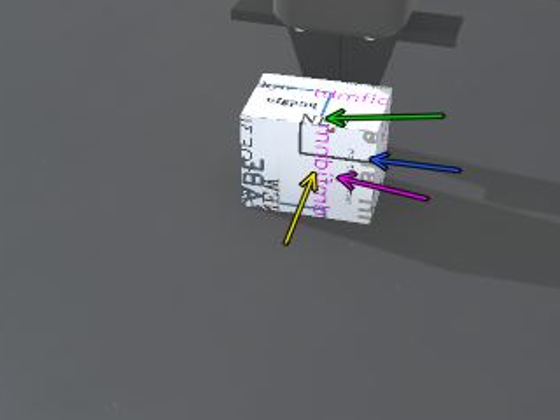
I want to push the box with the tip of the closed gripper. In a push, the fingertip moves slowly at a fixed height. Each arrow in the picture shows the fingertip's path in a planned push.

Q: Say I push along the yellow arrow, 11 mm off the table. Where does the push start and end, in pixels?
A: From (285, 243) to (313, 174)

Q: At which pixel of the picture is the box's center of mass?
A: (316, 147)

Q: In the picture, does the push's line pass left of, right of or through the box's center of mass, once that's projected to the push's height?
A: Through it

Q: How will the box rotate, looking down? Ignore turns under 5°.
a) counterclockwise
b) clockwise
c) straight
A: c
